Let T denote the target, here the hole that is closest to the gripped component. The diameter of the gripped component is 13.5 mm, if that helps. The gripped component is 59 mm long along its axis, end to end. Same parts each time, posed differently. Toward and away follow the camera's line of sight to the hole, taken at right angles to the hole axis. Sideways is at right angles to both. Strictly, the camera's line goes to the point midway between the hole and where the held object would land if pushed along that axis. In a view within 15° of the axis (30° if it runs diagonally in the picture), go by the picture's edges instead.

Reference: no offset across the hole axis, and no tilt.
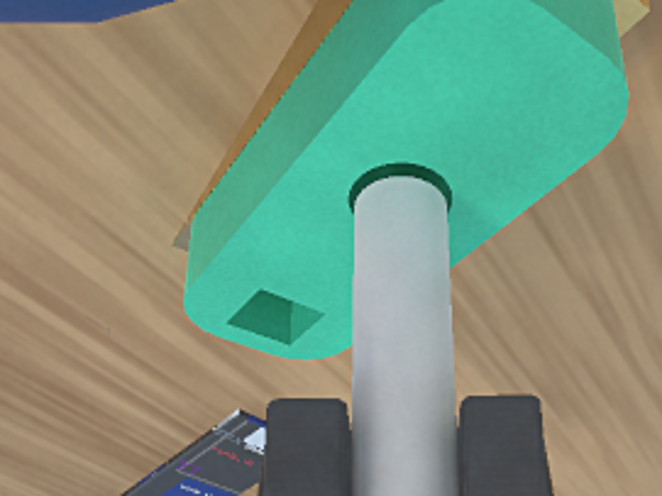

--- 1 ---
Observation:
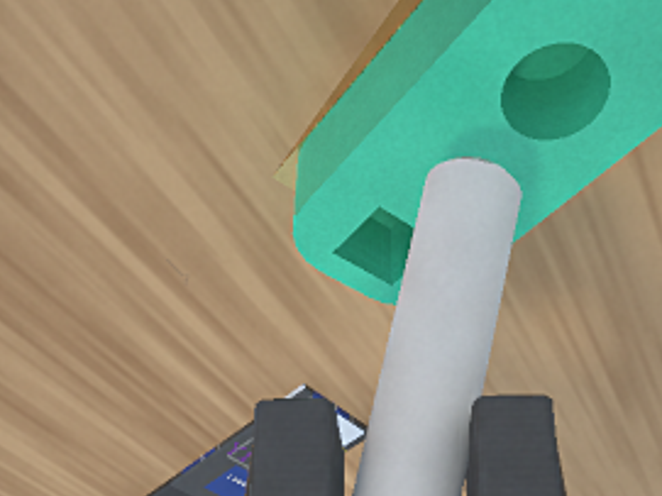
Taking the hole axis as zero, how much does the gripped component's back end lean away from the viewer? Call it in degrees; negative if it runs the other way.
11.9

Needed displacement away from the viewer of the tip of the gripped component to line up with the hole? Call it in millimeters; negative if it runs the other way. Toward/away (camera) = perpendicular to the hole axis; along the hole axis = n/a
-2.7

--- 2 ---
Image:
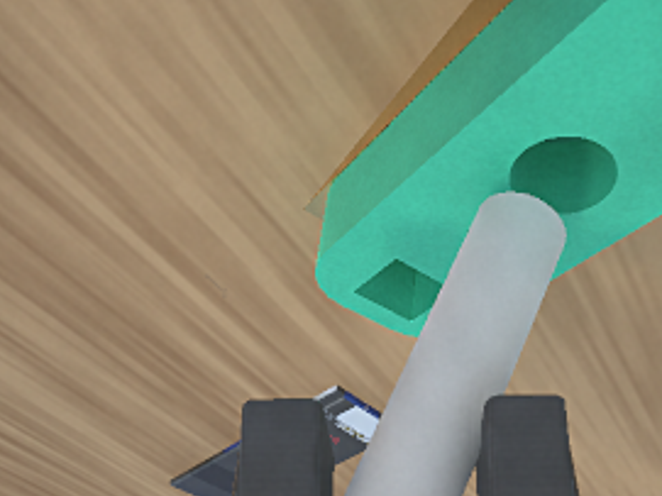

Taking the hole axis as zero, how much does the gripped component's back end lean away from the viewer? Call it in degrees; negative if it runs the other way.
-3.5

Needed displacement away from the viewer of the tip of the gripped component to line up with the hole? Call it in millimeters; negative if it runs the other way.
-3.8

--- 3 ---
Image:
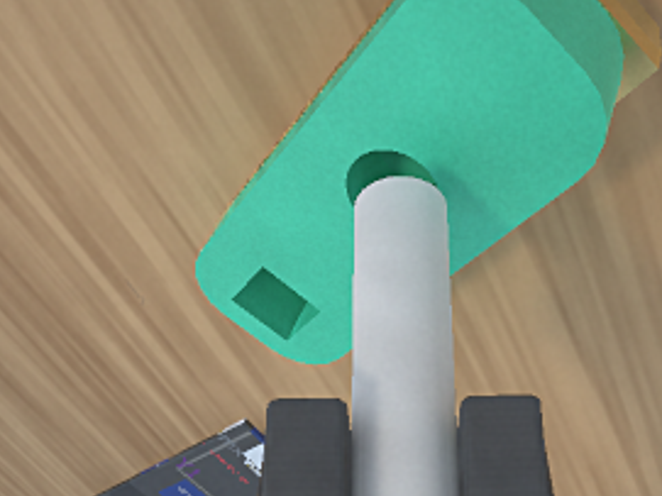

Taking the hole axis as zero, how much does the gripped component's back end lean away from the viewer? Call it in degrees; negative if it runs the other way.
5.0

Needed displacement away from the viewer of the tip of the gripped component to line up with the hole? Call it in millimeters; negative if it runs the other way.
4.0

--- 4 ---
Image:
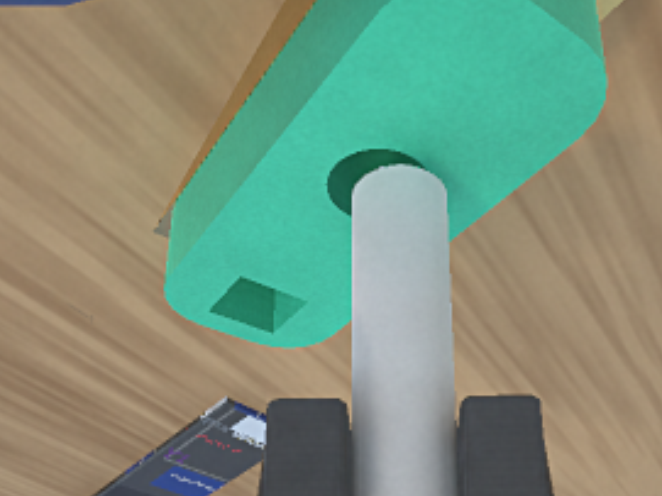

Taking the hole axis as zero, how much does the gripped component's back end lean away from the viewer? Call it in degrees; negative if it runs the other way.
3.2

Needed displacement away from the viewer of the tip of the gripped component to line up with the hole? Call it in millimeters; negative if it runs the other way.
1.0
